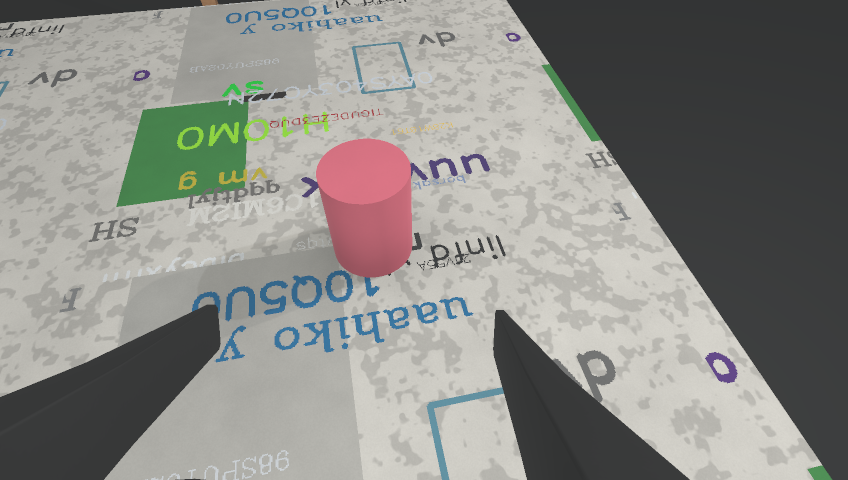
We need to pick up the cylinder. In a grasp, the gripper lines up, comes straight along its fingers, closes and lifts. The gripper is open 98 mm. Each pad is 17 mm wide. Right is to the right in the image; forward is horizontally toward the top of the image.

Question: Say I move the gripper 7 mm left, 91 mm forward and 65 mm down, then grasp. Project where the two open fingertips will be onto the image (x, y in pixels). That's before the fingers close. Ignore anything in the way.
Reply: [288, 236] and [454, 239]

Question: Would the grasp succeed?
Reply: Yes
